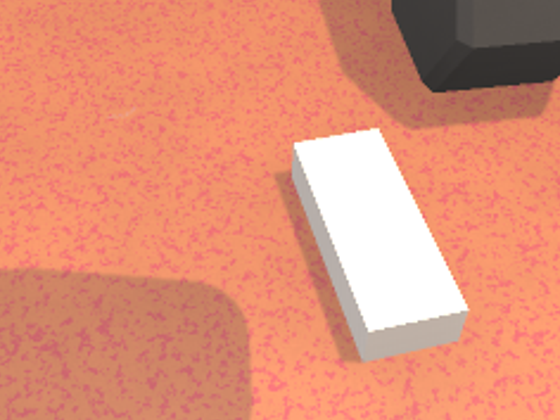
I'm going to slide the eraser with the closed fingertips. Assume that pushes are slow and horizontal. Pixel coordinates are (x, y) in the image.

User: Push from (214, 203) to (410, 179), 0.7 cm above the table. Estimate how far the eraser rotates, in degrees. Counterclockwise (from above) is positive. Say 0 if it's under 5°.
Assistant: -61
